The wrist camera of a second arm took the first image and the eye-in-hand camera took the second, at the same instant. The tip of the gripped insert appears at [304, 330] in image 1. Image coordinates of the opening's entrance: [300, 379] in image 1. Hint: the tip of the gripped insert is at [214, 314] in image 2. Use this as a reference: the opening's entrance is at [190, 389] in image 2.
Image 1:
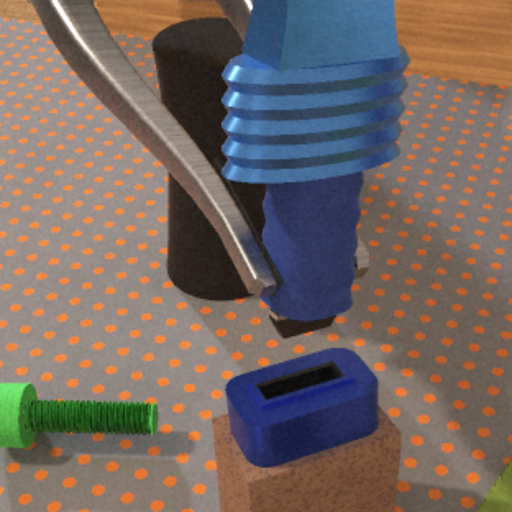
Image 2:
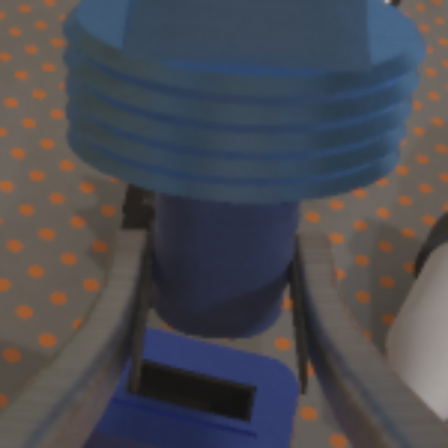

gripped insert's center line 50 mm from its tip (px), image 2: [240, 85]
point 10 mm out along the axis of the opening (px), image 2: [202, 360]
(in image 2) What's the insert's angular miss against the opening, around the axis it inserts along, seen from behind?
9 degrees counterclockwise
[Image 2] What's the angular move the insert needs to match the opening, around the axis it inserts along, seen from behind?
9 degrees clockwise
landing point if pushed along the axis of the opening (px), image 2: [195, 365]
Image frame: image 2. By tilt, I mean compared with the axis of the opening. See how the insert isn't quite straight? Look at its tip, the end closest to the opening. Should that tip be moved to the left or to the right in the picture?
Left
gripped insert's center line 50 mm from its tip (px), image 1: [317, 107]
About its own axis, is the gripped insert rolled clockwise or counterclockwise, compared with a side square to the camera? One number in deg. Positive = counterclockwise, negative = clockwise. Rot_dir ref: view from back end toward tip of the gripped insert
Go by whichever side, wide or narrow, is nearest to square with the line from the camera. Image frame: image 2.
4
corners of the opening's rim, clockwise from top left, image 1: [259, 384], [331, 362], [341, 375], [267, 397]
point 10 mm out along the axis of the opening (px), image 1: [297, 345]
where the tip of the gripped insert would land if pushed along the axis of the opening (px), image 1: [308, 390]
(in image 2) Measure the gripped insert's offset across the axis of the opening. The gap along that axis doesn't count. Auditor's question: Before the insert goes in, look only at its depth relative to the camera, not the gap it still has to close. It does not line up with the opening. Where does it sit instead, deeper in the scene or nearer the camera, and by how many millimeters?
Deeper in the scene, 4 mm
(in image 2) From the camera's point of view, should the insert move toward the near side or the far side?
Toward the near side.
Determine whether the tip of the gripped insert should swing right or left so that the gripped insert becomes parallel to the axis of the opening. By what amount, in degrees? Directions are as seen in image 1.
right, 6°
